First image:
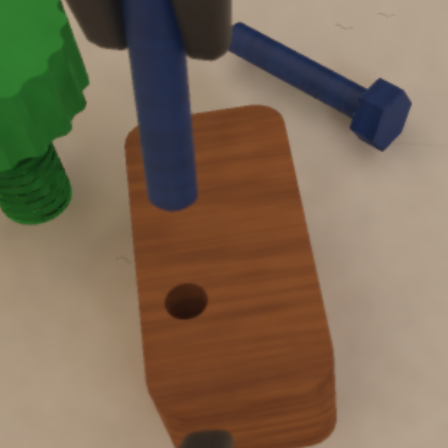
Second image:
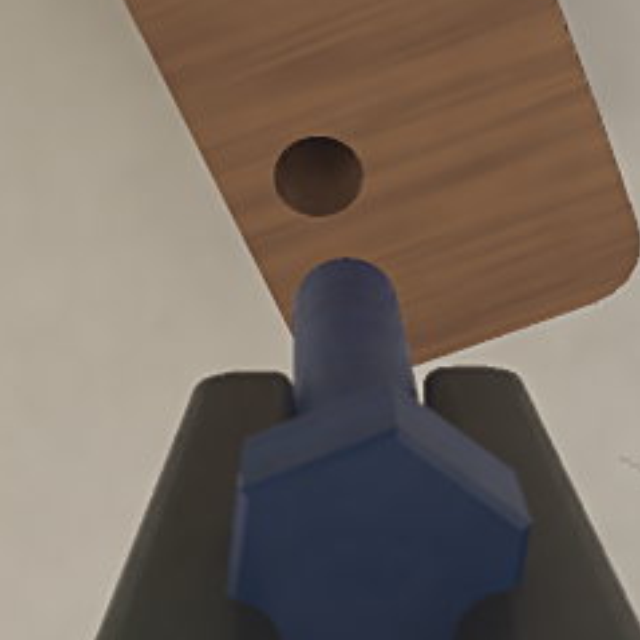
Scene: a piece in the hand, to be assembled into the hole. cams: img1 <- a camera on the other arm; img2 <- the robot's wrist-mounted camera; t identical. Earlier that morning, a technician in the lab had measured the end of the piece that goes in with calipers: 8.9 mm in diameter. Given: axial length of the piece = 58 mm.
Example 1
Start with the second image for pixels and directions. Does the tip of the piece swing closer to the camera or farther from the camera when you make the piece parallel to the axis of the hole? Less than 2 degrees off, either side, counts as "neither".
Closer

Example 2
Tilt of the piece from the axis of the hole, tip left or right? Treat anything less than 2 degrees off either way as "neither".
neither

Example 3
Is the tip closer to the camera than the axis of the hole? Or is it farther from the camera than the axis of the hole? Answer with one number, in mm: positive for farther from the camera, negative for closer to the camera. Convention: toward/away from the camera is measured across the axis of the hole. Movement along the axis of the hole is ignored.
-2.6

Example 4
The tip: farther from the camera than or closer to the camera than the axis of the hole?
Closer

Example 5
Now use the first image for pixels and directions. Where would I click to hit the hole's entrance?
(186, 301)

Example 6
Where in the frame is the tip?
(173, 200)

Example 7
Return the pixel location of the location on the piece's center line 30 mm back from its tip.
(155, 37)

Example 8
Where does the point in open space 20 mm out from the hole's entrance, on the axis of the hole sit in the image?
(167, 243)

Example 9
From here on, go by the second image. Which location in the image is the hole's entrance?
(318, 176)

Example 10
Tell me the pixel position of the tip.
(345, 305)

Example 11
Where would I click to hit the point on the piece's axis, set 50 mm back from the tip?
(369, 533)

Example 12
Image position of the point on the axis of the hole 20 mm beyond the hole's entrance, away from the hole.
(318, 274)

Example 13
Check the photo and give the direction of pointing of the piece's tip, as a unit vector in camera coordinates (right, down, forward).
[-0.02, -0.23, 0.97]

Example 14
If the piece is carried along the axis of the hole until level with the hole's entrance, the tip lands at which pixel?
(341, 153)

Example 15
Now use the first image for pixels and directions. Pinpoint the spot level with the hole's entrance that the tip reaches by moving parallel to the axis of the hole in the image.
(200, 292)
